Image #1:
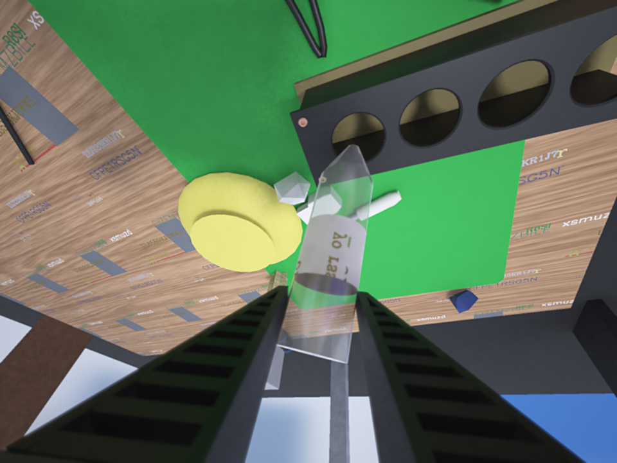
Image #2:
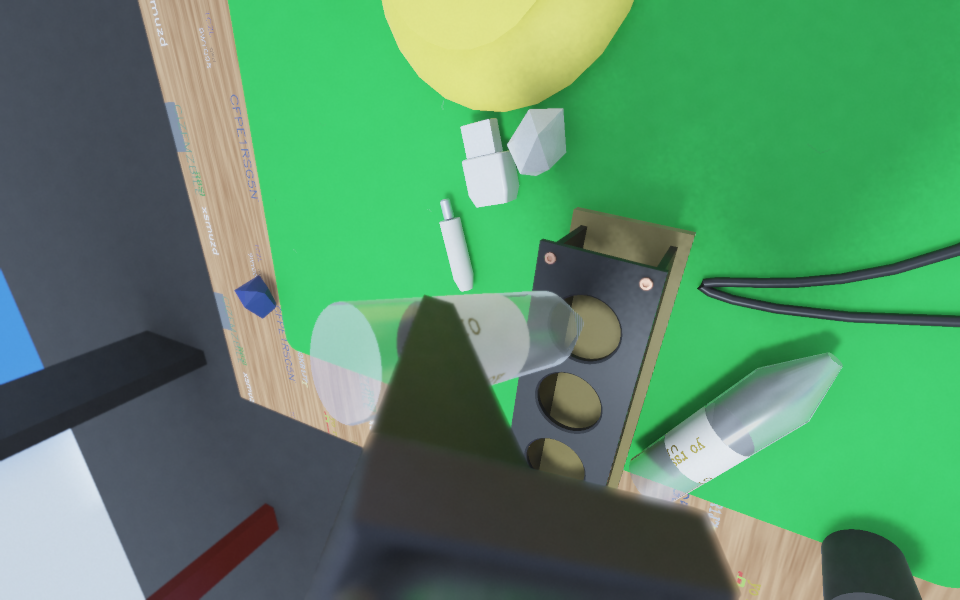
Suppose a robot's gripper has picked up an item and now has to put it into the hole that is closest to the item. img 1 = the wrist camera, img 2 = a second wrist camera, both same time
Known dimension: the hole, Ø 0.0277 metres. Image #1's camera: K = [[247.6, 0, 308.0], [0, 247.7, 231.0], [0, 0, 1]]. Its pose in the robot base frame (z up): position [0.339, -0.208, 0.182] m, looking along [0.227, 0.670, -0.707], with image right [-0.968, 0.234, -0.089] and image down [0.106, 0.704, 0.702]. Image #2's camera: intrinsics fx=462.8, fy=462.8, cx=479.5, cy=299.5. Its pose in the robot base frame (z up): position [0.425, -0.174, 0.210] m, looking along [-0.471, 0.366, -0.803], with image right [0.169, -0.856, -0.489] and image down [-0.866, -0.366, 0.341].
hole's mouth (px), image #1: [357, 140]
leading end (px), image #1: [353, 149]
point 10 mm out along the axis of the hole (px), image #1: [358, 149]
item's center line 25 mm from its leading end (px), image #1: [345, 185]
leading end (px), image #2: [576, 323]
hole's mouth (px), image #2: [583, 329]
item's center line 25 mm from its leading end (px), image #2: [540, 329]
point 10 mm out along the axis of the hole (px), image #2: [575, 340]
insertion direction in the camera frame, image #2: [0.49, -0.34, 0.80]
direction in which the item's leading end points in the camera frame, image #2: [0.64, -0.05, 0.76]
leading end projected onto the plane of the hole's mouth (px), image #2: [578, 320]
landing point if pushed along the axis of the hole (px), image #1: [352, 146]
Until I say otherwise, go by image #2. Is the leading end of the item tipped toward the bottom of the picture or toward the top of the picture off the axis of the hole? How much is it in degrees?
15° down
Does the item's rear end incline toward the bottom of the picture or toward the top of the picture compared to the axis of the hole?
up
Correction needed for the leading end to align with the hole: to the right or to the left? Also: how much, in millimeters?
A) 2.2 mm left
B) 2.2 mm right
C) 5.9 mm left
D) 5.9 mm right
B
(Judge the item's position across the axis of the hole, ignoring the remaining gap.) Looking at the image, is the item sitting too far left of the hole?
Yes
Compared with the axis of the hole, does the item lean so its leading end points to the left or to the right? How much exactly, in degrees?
12° right
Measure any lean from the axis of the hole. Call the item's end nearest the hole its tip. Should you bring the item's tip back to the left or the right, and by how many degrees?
The left, 12°
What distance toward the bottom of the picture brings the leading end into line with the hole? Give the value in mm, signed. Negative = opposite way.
3.5
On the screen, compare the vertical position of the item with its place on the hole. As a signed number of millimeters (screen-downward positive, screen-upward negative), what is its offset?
-3.5 mm
